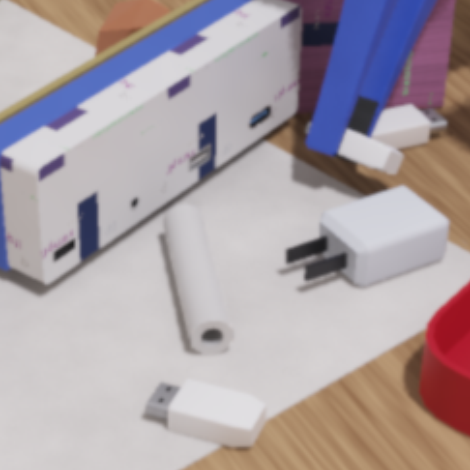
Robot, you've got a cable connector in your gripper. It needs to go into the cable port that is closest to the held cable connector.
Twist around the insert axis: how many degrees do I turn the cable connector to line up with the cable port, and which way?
34°, counterclockwise
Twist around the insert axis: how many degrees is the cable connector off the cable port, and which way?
34°, clockwise
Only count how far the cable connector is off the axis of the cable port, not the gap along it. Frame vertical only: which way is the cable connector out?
Toward the top
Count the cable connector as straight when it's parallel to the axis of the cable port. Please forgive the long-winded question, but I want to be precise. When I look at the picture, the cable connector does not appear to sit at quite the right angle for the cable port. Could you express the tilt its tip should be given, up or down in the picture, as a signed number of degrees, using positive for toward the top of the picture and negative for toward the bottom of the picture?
-3°
